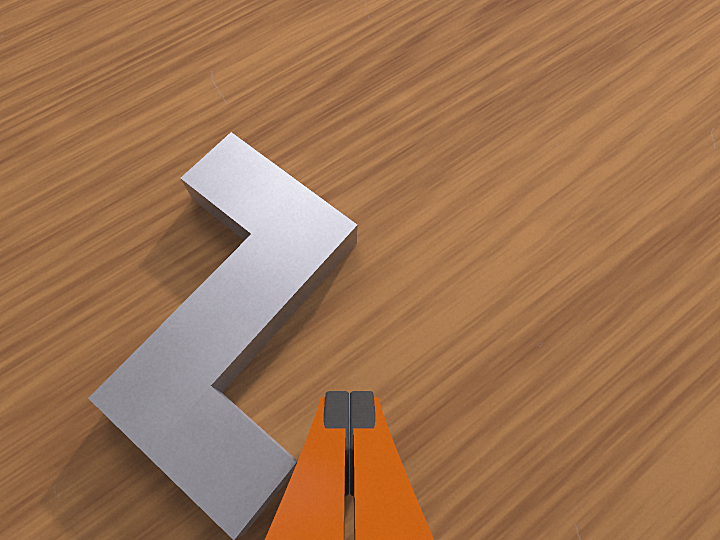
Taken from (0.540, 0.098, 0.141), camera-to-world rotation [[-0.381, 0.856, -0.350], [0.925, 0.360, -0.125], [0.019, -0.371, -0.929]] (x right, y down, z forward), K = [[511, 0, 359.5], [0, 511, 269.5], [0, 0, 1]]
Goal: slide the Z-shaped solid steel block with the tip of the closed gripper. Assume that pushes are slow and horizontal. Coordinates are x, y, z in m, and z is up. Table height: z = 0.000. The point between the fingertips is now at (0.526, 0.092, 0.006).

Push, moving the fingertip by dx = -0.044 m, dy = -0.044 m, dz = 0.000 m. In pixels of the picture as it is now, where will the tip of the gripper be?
(269, 212)

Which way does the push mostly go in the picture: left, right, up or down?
up

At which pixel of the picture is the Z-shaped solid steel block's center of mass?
(237, 312)

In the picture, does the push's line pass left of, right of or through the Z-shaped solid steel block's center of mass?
Right of it

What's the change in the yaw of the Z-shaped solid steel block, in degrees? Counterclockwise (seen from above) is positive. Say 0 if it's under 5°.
28

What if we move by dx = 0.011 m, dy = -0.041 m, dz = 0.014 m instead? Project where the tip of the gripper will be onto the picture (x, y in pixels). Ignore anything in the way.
(170, 381)

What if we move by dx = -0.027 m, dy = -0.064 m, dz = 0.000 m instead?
(183, 237)

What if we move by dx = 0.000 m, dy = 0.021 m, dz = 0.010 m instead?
(430, 441)

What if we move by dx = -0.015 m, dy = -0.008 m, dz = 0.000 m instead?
(345, 345)
